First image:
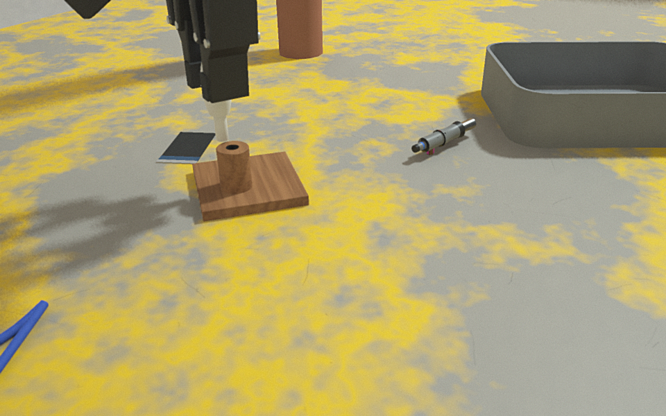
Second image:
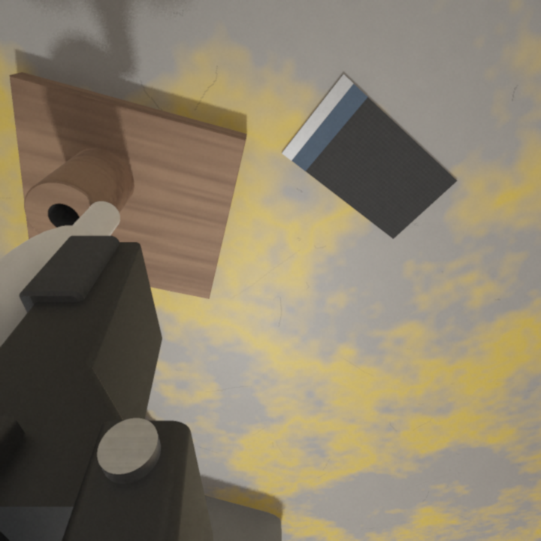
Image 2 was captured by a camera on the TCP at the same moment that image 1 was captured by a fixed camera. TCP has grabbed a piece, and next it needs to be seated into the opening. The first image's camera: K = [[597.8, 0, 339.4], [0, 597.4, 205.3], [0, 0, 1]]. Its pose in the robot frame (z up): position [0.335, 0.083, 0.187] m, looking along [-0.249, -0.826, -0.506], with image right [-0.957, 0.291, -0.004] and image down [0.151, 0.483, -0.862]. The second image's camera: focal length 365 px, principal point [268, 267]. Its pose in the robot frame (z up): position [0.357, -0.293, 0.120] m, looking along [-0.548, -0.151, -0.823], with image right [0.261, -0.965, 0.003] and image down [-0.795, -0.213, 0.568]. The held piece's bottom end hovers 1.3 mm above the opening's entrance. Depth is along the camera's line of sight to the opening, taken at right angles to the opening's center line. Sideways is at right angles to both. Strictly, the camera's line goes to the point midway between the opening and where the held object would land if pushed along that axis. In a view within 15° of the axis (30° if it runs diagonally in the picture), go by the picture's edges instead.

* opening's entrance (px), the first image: [232, 147]
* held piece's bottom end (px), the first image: [222, 139]
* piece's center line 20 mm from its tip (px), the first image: [218, 108]
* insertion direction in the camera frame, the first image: [0.00, 0.86, 0.51]
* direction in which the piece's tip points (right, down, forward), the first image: [0.01, 0.86, 0.51]
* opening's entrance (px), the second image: [64, 217]
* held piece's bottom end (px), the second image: [105, 214]
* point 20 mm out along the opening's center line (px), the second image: [21, 260]
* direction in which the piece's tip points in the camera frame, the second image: [-0.01, -0.56, 0.83]
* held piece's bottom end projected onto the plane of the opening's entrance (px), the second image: [107, 212]
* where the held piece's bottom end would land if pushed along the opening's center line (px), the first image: [222, 141]

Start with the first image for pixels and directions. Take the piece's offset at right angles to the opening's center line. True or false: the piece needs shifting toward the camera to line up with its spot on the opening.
True

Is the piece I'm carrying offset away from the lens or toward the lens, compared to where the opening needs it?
It's offset away from the lens.
